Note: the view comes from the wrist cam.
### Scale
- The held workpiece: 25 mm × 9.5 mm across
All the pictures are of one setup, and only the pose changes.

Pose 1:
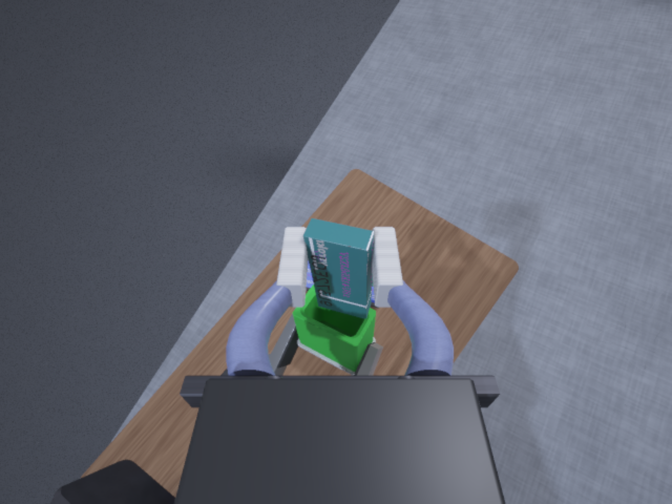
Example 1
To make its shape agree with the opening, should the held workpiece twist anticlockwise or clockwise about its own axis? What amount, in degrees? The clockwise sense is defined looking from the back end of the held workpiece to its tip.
Clockwise, 11°
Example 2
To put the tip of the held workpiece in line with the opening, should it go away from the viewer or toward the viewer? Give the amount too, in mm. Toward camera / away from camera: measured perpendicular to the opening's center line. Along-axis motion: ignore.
Away, 1 mm
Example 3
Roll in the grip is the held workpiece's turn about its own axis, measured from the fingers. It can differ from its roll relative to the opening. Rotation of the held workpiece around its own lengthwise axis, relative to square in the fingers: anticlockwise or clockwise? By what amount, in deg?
Clockwise, 18°
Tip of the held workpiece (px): [344, 304]
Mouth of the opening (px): [334, 312]

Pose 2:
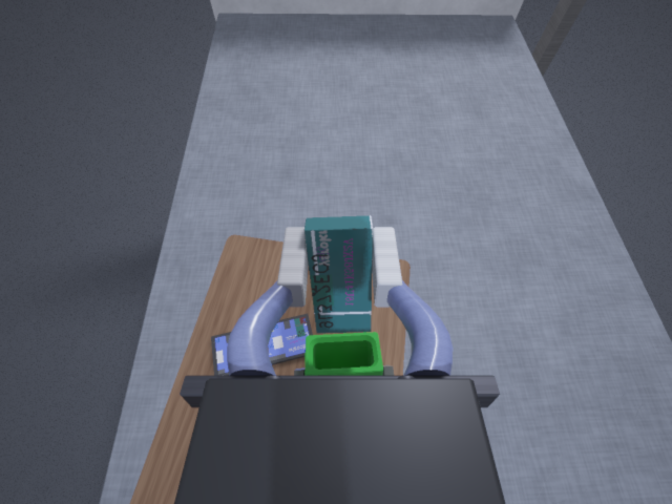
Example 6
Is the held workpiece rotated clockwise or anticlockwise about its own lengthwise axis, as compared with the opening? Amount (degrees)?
Clockwise, 3°
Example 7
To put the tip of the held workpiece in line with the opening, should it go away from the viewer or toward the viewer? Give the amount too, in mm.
0 mm
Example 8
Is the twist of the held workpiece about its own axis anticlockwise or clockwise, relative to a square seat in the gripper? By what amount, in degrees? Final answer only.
0°
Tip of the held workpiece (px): [343, 325]
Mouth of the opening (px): [343, 352]

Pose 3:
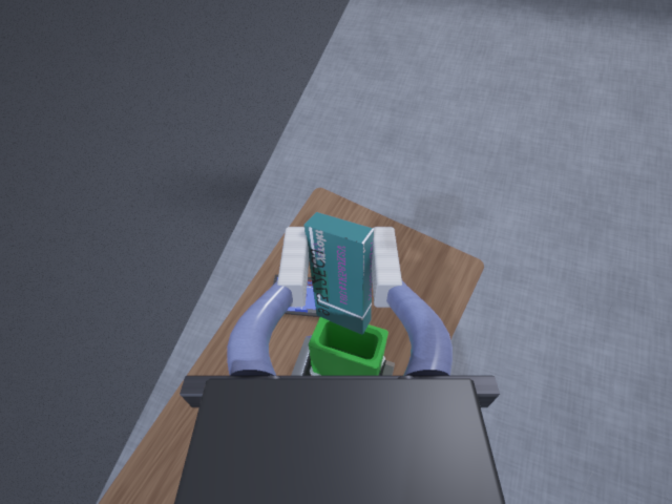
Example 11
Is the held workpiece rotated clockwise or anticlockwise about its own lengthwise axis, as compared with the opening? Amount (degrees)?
Clockwise, 9°
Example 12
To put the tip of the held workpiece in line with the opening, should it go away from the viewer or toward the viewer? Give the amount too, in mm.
Away, 2 mm
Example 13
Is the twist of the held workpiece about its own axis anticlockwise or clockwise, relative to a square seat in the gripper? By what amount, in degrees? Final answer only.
Clockwise, 28°
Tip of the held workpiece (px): [343, 317]
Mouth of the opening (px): [348, 338]

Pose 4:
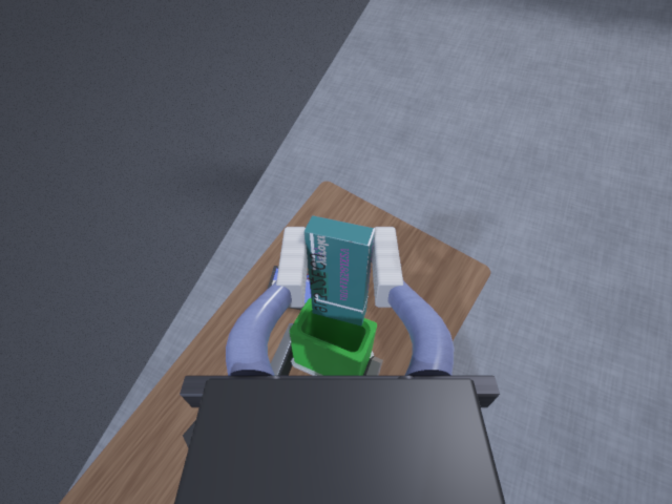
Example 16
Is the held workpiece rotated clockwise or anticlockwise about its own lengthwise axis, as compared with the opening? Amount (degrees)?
Anticlockwise, 7°
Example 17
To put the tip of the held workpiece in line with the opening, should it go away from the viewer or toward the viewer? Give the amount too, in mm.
Toward, 5 mm
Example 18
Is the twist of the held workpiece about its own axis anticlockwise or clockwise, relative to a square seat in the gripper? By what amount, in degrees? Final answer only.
Clockwise, 17°
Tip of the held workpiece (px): [339, 311]
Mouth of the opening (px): [333, 327]

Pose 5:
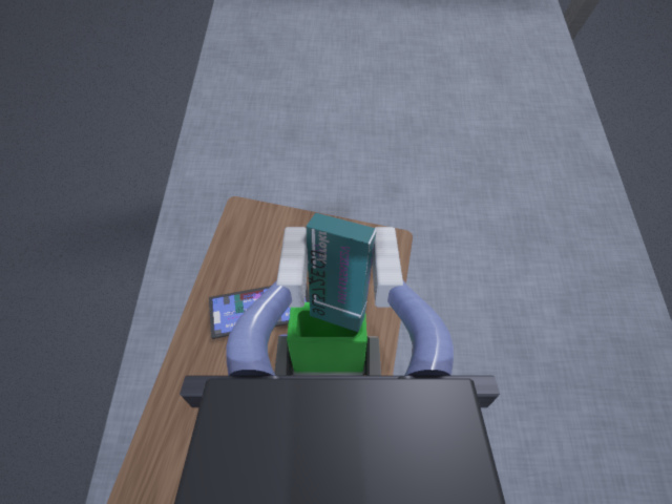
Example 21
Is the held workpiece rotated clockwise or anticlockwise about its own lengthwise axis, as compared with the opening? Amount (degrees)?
Clockwise, 21°
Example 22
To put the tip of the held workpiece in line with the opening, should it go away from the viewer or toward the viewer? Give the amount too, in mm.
Away, 1 mm
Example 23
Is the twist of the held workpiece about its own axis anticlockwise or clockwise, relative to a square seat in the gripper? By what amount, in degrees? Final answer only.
Clockwise, 21°
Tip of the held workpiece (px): [337, 316]
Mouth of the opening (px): [327, 321]

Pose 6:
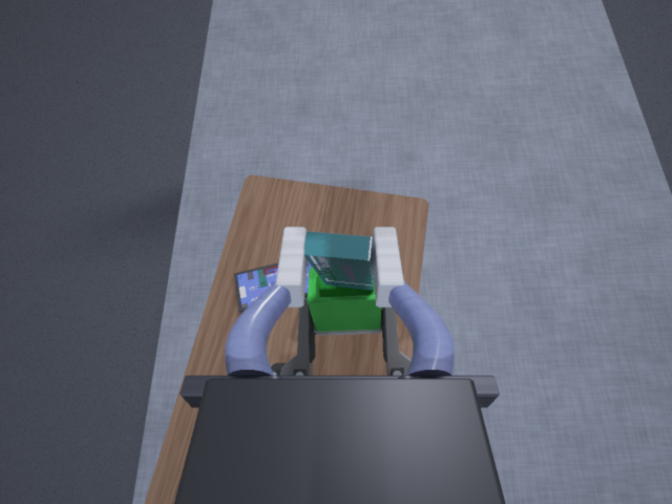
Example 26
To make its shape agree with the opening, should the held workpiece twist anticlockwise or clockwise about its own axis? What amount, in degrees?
Anticlockwise, 10°
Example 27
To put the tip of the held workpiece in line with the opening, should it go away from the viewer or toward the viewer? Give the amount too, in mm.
Away, 1 mm
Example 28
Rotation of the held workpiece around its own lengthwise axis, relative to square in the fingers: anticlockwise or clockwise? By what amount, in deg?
Clockwise, 7°
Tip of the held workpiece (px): [349, 278]
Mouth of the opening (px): [344, 281]

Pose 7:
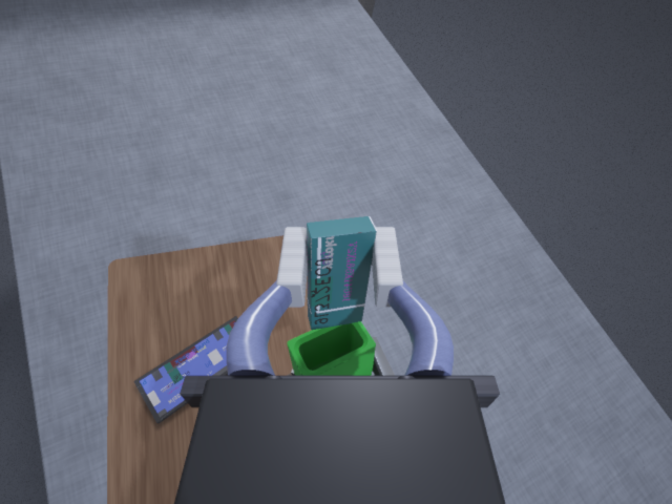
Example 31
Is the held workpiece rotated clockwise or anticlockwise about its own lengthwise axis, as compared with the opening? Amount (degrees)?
Clockwise, 14°
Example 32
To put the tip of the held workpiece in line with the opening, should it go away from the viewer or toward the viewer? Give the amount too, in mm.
Toward, 7 mm
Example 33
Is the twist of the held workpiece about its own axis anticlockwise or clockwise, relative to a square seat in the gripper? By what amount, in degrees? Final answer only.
Anticlockwise, 14°
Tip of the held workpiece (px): [334, 318]
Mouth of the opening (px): [331, 343]

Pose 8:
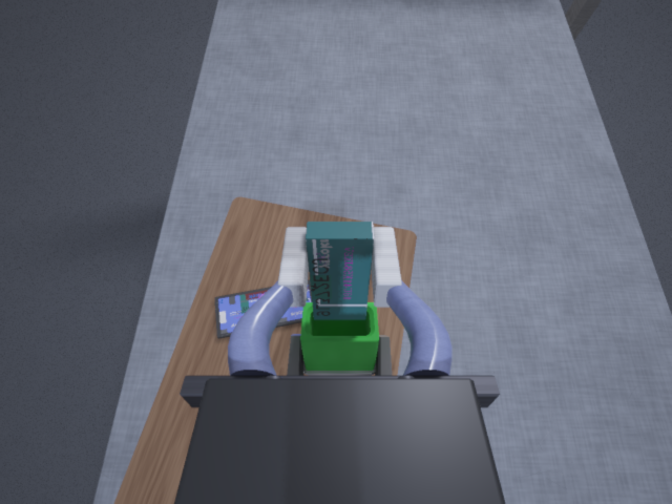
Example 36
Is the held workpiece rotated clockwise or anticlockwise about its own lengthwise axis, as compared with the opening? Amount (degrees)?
0°
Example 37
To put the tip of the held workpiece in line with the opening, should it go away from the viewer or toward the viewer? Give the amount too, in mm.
0 mm
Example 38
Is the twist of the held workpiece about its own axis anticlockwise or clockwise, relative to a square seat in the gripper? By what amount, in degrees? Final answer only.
0°
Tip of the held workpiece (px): [339, 311]
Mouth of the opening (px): [339, 320]
